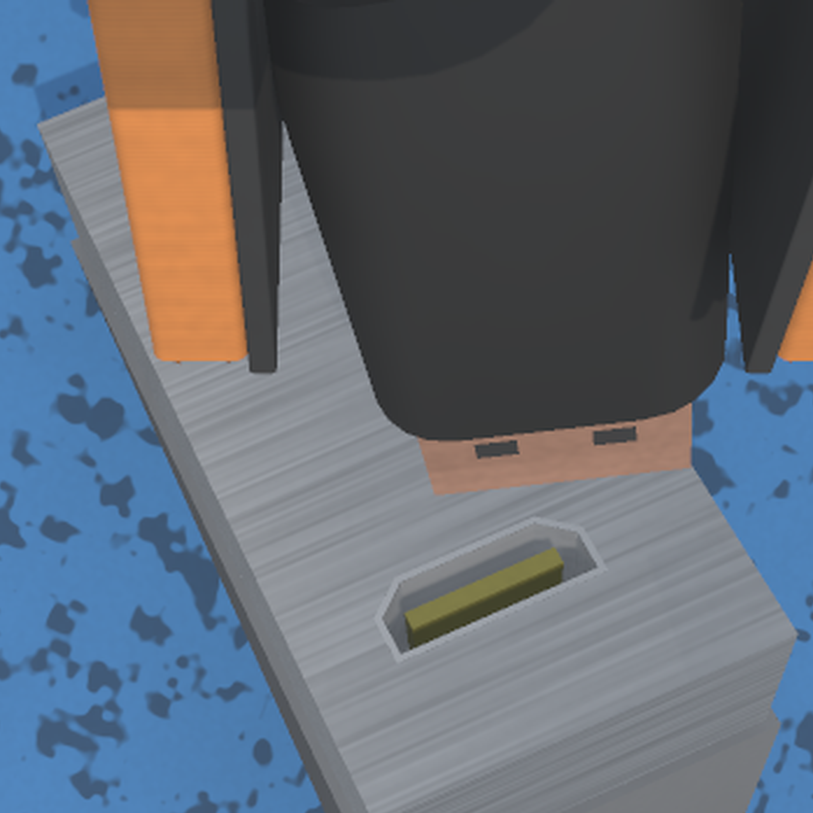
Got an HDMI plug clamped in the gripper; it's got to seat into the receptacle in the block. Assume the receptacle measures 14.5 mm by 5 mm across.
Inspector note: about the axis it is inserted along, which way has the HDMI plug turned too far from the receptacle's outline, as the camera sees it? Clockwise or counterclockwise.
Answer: clockwise

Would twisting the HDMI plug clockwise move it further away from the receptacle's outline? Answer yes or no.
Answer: Yes

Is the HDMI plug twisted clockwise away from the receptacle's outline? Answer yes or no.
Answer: Yes

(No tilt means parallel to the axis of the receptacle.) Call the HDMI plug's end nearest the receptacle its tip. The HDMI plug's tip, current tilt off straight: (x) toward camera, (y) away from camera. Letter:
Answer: y

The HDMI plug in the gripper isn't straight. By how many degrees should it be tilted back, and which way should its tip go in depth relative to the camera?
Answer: 3°, tip toward the camera

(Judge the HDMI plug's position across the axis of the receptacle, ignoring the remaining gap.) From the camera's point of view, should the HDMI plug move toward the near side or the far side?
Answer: Toward the far side.

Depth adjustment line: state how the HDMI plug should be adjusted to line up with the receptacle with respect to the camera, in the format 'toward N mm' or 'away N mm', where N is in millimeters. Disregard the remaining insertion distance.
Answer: away 2 mm

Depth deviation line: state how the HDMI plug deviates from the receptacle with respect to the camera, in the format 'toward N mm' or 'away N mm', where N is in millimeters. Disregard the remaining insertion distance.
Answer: toward 2 mm

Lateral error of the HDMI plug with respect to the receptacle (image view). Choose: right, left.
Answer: Right

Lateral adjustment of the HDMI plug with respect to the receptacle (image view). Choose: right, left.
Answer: Left

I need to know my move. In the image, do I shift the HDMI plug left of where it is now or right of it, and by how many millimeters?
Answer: Left of it, 4 mm

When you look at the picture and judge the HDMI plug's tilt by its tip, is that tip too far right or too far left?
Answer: The tip is too far right.

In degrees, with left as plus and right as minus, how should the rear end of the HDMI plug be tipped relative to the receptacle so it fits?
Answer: -6°
